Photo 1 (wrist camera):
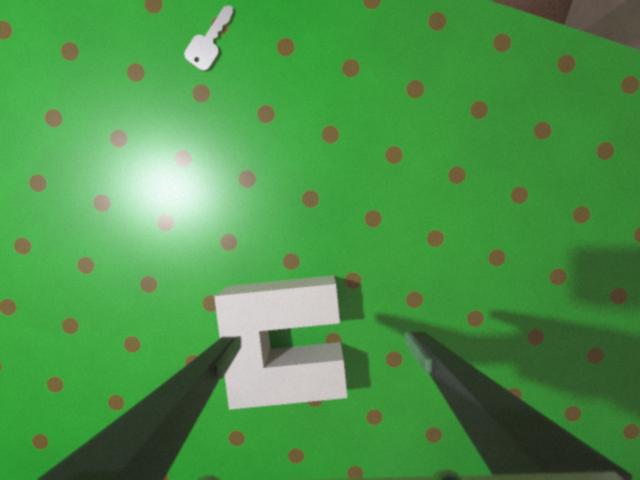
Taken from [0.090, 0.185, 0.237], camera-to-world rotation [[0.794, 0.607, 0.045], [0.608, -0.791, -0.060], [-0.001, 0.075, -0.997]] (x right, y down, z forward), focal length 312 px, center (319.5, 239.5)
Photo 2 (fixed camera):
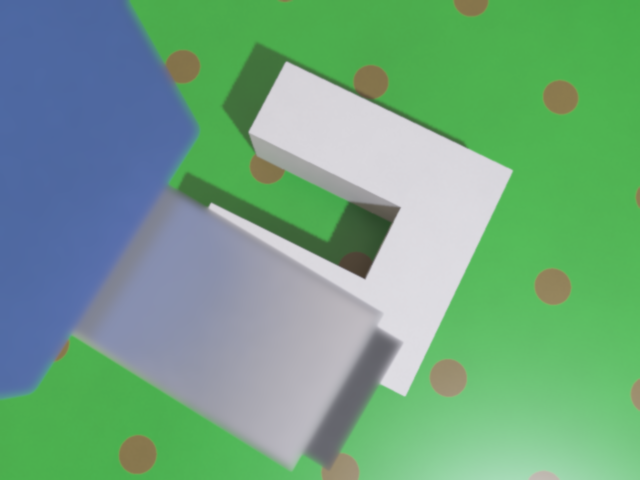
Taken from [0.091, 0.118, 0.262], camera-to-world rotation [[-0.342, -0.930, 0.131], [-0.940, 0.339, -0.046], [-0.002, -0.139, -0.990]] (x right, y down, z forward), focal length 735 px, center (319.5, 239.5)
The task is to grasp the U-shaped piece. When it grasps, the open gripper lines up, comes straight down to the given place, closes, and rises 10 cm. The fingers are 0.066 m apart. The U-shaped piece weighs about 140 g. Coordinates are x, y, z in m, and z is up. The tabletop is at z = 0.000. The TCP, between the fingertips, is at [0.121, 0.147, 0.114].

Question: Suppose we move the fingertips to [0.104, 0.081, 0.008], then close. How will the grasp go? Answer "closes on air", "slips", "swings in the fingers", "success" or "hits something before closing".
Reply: success

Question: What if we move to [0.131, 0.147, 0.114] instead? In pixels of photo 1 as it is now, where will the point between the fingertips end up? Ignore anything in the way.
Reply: [341, 352]

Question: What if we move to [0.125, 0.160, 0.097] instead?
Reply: [346, 305]

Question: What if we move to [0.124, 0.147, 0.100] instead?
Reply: [328, 330]

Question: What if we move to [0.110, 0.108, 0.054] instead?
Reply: [268, 338]
